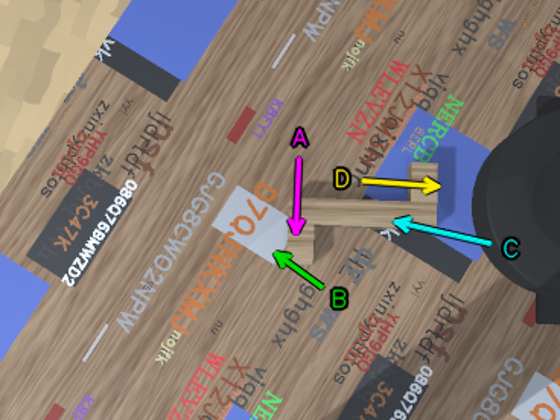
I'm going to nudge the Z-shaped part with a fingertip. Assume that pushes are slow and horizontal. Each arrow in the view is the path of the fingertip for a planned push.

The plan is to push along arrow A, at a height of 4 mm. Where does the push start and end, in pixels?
From (299, 159) to (295, 232)

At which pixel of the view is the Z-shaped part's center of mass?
(361, 214)

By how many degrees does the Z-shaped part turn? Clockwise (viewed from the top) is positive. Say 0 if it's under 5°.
-25
